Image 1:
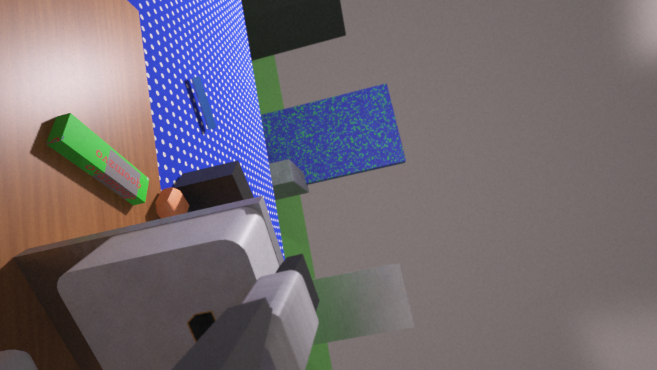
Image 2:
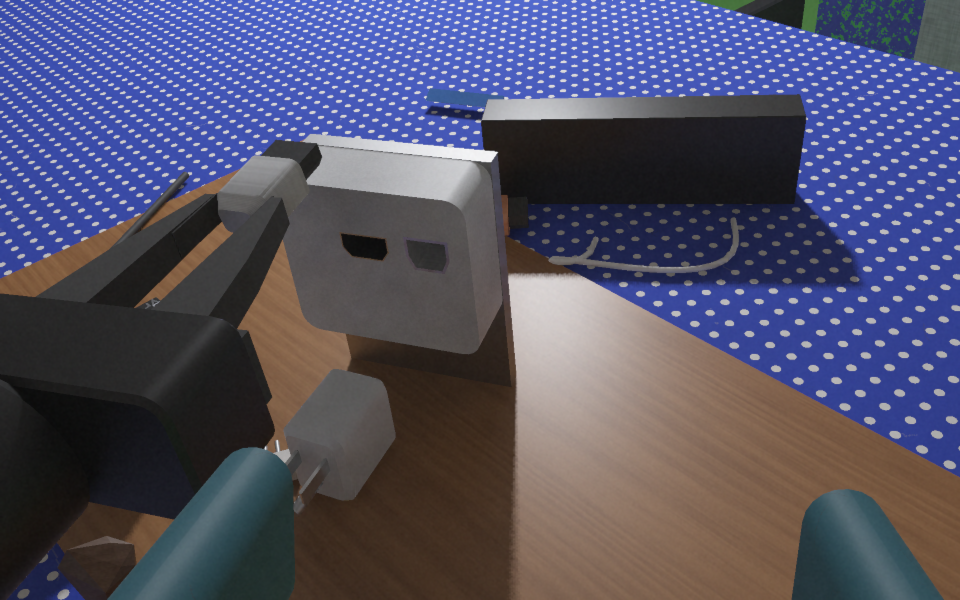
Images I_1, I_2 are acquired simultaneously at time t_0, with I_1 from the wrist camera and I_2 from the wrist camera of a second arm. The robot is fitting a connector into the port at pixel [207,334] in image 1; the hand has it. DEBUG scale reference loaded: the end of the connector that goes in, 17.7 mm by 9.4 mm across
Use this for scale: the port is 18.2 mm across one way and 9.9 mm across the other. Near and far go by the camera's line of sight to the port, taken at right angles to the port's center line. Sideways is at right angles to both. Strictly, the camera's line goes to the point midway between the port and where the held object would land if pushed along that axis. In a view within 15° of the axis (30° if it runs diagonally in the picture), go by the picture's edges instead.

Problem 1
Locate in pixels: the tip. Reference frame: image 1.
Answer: [298, 279]
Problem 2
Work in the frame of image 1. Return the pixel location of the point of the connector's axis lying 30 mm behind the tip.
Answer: [269, 342]
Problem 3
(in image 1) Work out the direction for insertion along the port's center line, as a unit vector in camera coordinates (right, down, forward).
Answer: [0.03, -0.33, 0.94]
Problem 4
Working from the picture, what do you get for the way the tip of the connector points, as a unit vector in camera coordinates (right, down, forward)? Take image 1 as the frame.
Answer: [0.16, -0.28, 0.95]
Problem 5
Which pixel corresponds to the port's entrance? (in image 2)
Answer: [364, 247]
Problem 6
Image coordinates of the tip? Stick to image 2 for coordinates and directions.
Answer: [301, 152]
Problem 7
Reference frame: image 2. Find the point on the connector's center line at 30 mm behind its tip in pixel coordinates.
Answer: [253, 204]
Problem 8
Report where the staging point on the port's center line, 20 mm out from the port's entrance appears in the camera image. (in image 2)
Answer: [341, 278]
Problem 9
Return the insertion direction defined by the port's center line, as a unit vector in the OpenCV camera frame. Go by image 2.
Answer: [0.34, -0.60, 0.72]
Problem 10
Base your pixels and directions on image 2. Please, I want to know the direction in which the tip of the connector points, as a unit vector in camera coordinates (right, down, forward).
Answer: [0.40, -0.67, 0.62]
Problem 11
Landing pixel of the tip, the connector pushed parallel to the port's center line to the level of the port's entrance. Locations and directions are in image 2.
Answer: [304, 149]
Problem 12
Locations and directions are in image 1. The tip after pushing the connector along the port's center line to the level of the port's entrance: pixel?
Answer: [299, 275]
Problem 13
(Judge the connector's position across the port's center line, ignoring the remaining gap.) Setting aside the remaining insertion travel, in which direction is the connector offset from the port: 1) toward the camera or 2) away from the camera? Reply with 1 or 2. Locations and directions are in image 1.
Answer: 1
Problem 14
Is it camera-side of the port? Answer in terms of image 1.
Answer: Yes.
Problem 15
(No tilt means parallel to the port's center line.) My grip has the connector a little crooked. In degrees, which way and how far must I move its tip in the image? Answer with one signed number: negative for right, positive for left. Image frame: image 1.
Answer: 8.1°
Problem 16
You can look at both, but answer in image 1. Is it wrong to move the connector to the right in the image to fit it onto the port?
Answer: Yes
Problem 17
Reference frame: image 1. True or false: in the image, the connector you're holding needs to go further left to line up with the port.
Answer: True
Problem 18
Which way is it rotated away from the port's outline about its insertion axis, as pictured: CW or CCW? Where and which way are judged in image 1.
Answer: CCW
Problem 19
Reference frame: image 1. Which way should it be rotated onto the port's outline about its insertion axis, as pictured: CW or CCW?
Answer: CW
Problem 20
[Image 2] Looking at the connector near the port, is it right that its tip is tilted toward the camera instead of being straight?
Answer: Yes
